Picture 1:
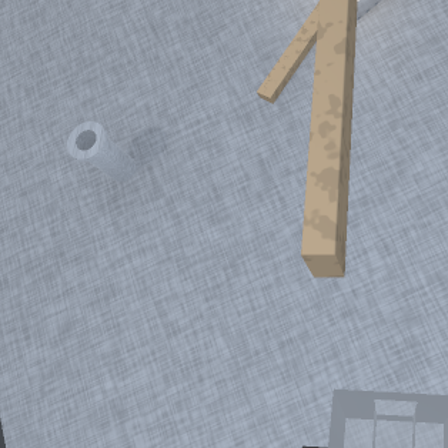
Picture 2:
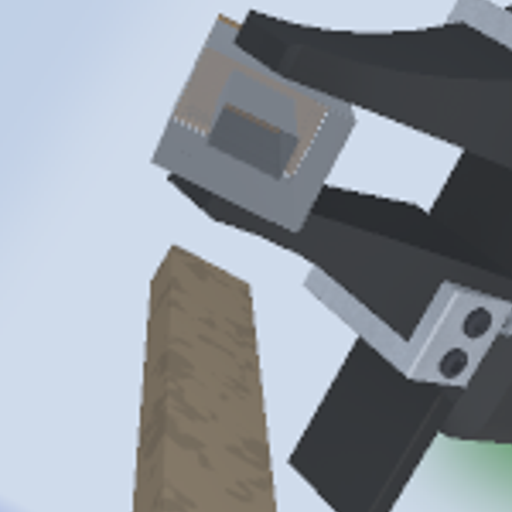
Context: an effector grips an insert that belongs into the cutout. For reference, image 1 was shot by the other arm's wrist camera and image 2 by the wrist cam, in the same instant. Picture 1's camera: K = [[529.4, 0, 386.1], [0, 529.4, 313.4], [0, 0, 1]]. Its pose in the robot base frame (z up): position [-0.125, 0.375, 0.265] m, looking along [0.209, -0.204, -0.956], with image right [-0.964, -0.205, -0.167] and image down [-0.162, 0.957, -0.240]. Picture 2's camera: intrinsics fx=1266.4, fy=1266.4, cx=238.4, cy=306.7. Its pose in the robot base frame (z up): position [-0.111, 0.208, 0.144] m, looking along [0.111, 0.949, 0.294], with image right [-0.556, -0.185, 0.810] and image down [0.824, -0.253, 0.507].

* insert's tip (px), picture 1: (323, 266)
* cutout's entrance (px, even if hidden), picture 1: (395, 408)
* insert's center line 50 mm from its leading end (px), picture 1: (337, 31)
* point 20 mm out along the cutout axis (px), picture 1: (401, 290)
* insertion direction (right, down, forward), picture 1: [-0.06, 0.93, -0.36]
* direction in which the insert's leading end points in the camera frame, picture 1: [-0.02, 0.96, -0.29]
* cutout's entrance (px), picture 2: (252, 142)
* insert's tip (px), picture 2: (200, 283)
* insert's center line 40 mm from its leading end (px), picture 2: (203, 449)
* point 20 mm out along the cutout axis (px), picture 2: (250, 175)
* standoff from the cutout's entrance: 23.6 mm
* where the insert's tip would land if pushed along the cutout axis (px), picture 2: (209, 230)
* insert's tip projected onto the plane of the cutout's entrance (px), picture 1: (308, 403)
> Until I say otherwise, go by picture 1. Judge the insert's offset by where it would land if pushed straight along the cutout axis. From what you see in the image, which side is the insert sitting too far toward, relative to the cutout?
The left
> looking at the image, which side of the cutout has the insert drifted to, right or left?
left
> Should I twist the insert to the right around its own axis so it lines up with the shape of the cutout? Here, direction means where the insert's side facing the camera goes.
yes
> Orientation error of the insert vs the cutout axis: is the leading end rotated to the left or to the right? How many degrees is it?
right, 2.4 degrees
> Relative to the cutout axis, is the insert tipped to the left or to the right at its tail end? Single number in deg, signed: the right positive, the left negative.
-2.4
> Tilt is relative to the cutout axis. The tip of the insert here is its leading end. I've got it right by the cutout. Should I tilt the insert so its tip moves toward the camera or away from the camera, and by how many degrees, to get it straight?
Tip toward the camera, 4.6°
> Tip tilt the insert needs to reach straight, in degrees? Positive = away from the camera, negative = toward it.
-4.6°
